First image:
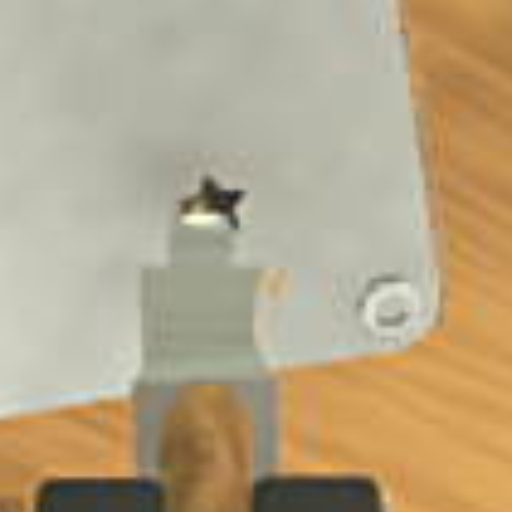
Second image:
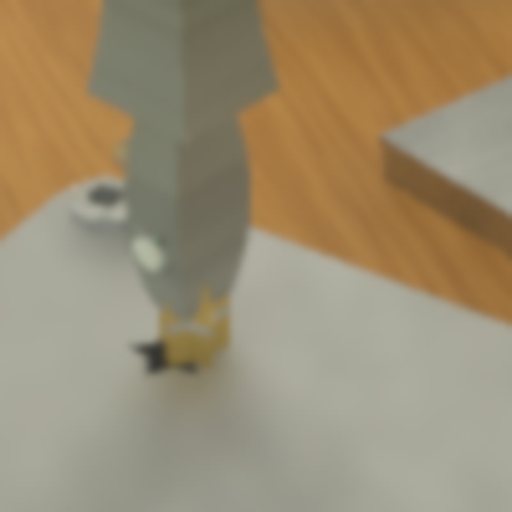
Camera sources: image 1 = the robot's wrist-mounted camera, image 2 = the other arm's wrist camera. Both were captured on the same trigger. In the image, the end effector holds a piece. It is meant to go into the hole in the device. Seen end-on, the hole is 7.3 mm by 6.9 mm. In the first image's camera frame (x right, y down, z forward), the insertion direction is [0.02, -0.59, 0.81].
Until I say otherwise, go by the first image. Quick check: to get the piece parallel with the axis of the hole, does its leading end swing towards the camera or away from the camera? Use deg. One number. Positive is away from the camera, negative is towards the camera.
0

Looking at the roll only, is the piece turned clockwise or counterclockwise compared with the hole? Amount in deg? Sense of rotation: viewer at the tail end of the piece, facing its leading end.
10° clockwise

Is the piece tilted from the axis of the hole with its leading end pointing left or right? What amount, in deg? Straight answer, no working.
1° left

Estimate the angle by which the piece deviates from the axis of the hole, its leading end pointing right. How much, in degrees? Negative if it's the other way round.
-1

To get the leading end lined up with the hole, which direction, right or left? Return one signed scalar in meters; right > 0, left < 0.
0.0014

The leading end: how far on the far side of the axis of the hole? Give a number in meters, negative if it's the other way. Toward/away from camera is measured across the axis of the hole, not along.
0.0016

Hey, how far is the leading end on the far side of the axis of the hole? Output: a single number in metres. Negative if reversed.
0.0016
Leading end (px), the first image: (200, 222)
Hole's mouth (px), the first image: (213, 207)
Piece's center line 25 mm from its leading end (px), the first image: (202, 316)
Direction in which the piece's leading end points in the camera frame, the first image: [0.01, -0.58, 0.81]
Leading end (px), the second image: (194, 350)
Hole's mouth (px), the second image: (170, 353)
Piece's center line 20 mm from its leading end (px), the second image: (186, 159)
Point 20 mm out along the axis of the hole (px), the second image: (164, 162)
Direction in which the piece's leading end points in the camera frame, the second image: [-0.07, 0.74, 0.67]
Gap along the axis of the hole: 0.0002 m
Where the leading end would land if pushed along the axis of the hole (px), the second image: (194, 351)
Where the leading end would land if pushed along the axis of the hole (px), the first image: (200, 221)
